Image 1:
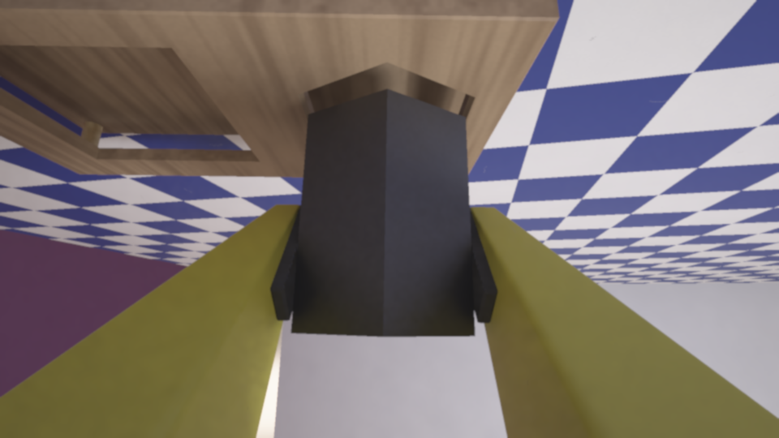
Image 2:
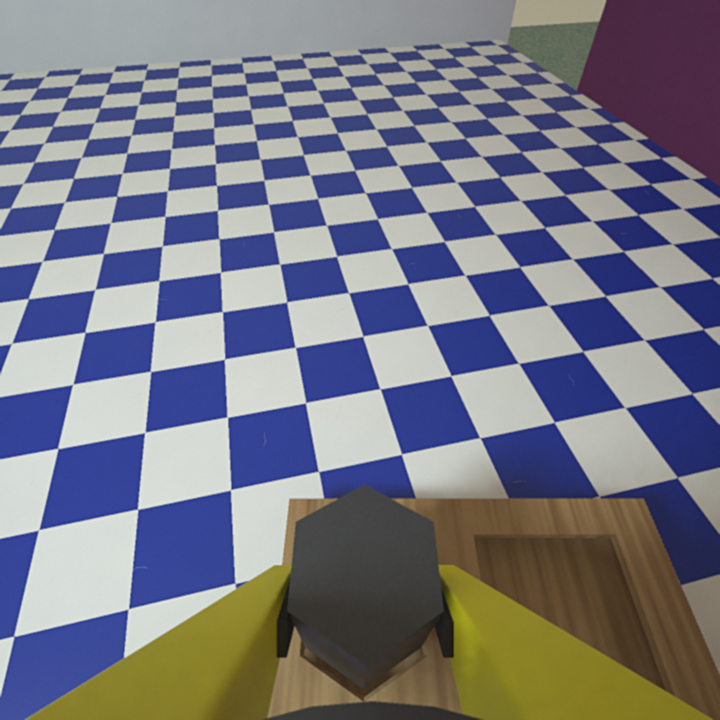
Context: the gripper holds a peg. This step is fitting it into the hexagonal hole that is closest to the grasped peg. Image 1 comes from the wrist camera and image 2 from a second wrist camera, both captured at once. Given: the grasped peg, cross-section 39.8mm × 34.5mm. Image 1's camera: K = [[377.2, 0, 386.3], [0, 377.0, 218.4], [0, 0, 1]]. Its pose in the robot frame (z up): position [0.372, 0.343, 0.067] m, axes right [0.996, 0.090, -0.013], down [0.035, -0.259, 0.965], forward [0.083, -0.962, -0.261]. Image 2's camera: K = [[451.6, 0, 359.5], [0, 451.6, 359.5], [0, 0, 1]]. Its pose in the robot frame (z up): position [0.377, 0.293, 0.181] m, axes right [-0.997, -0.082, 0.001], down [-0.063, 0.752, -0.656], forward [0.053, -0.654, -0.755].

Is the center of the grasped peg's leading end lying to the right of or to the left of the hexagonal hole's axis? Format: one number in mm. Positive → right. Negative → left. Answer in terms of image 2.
-0.1
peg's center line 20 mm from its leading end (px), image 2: [363, 593]
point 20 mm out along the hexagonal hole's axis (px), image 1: [385, 199]
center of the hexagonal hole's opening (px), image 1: [386, 122]
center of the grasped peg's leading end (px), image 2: [363, 610]
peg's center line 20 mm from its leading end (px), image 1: [385, 216]
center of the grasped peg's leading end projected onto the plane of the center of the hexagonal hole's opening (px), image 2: [363, 613]
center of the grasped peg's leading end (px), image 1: [386, 137]
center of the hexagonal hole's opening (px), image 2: [363, 614]
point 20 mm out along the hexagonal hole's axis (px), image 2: [364, 598]
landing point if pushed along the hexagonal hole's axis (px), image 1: [386, 122]
